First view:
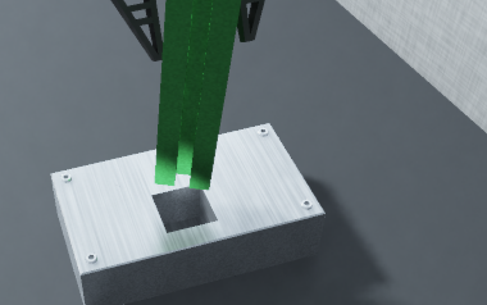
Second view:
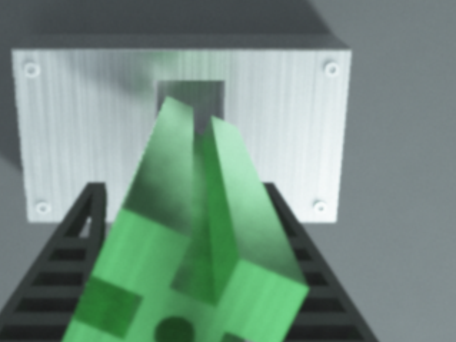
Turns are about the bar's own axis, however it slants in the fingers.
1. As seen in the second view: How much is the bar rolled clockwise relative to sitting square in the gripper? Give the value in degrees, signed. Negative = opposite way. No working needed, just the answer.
24
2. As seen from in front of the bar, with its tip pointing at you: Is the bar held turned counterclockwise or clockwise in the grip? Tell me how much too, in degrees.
Counterclockwise, 24 degrees
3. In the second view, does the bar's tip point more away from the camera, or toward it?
Away
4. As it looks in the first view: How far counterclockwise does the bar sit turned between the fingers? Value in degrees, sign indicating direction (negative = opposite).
-24
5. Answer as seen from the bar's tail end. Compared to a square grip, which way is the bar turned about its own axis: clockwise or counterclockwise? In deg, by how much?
Clockwise, 24 degrees
